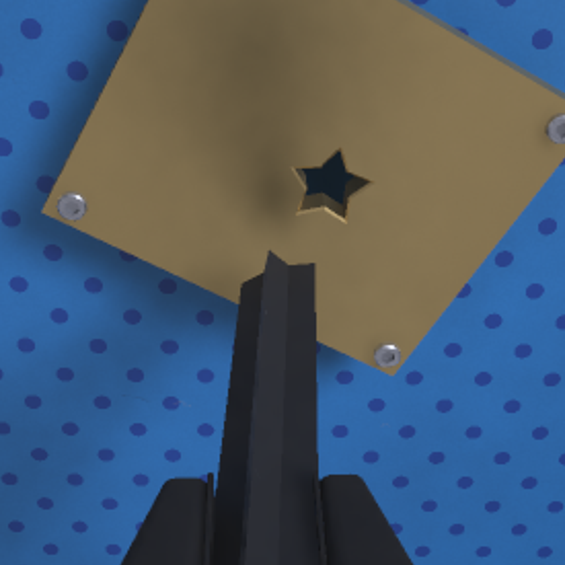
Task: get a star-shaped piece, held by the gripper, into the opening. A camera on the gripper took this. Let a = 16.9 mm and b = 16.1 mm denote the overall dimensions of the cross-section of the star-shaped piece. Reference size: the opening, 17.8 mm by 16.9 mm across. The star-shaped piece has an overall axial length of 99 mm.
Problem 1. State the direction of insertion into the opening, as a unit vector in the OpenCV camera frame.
[-0.02, -0.50, 0.86]

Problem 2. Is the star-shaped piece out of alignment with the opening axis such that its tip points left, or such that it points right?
right

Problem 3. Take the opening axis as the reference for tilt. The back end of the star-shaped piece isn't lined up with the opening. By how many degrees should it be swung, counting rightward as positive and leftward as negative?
+2.9°

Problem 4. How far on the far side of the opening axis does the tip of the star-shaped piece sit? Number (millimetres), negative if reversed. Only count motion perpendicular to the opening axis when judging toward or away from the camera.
12.7

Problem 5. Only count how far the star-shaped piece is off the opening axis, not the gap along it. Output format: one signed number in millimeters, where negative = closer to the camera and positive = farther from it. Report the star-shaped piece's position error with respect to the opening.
12.7

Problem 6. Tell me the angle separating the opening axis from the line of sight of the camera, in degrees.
26.3°

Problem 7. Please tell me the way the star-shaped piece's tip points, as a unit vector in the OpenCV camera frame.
[0.04, -0.47, 0.88]

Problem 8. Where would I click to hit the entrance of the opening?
(329, 187)

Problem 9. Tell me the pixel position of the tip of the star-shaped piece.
(282, 283)

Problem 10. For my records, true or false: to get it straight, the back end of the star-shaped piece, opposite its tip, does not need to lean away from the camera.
False

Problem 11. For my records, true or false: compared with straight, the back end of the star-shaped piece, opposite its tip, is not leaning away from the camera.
True
